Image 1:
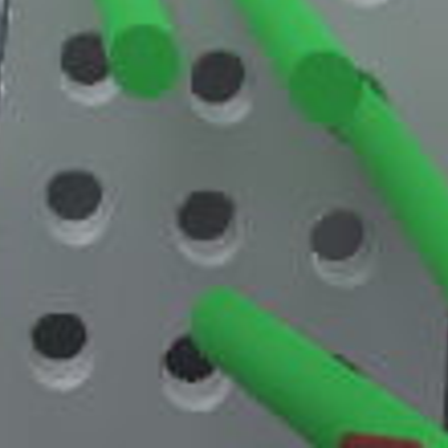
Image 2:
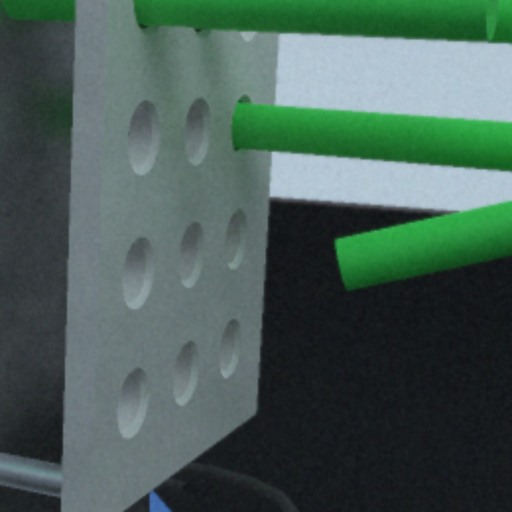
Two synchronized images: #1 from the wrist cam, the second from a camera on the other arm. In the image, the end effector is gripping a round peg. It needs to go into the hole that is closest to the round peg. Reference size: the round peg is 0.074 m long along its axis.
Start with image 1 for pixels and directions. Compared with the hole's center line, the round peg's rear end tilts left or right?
Right
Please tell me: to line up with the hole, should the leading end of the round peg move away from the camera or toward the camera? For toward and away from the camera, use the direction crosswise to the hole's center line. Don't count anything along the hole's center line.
Away
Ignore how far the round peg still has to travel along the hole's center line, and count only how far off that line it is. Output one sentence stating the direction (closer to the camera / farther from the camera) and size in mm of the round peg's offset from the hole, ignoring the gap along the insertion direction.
The round peg is 3 mm closer to the camera.
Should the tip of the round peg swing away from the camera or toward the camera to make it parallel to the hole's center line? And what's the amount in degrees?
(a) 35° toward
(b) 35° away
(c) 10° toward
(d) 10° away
c
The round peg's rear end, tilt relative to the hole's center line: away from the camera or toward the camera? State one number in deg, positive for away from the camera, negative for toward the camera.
-10
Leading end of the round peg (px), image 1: (219, 324)
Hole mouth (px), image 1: (208, 227)
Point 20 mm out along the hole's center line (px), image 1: (235, 308)
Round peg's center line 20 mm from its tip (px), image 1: (296, 381)
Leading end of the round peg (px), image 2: (341, 265)
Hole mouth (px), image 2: (192, 254)
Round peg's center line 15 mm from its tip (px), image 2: (434, 244)
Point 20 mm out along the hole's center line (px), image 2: (303, 268)
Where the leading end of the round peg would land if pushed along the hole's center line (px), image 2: (183, 246)
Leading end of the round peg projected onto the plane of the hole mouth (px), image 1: (185, 210)
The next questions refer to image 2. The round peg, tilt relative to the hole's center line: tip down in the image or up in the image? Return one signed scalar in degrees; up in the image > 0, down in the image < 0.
-19
